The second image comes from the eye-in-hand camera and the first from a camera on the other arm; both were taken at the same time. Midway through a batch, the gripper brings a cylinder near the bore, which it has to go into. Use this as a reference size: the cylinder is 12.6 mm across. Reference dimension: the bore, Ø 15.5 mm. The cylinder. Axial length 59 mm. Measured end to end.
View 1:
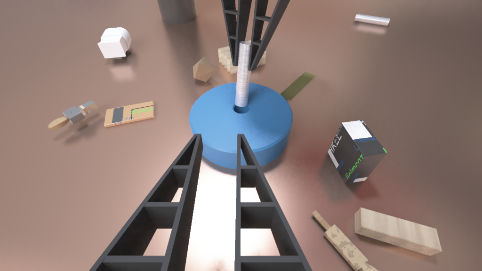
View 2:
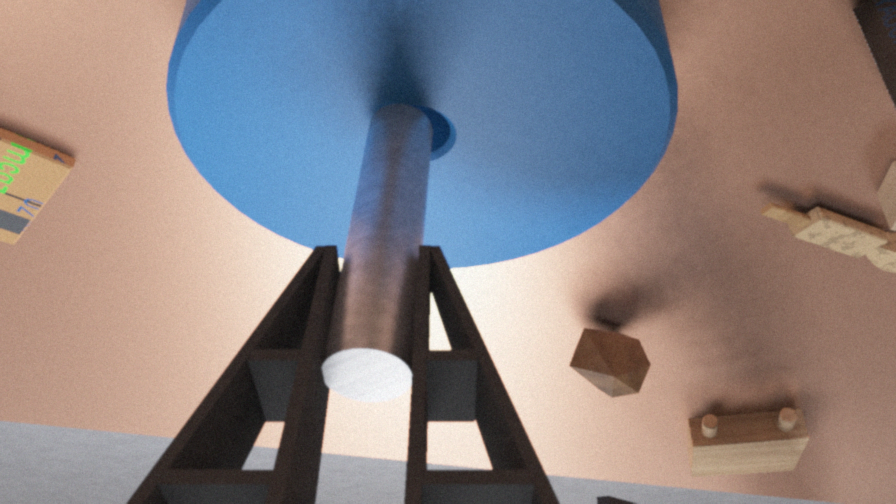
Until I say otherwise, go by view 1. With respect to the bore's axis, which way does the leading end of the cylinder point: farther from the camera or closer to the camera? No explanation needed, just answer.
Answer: Closer
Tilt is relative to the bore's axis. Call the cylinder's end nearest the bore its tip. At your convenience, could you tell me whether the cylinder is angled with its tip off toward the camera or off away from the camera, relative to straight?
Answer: Toward
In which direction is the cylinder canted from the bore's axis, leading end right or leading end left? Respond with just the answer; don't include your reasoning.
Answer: Left
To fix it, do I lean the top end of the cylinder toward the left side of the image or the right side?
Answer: Left side
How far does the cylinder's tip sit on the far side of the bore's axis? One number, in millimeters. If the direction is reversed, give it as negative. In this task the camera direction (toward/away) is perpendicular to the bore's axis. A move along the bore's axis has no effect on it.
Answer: 3.9
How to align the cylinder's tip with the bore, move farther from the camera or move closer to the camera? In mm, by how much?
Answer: Closer, 3.9 mm
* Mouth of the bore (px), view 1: (241, 107)
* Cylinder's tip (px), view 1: (241, 103)
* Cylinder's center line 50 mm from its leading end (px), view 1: (245, 53)
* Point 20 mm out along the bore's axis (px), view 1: (241, 91)
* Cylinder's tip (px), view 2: (400, 131)
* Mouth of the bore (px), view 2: (412, 135)
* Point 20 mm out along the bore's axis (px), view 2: (409, 217)
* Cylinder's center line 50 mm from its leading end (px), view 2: (373, 328)
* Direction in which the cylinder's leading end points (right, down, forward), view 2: [0.03, -0.70, 0.71]
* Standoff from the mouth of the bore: 1.7 mm
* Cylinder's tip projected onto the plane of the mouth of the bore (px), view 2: (401, 124)
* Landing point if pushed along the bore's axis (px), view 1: (241, 105)
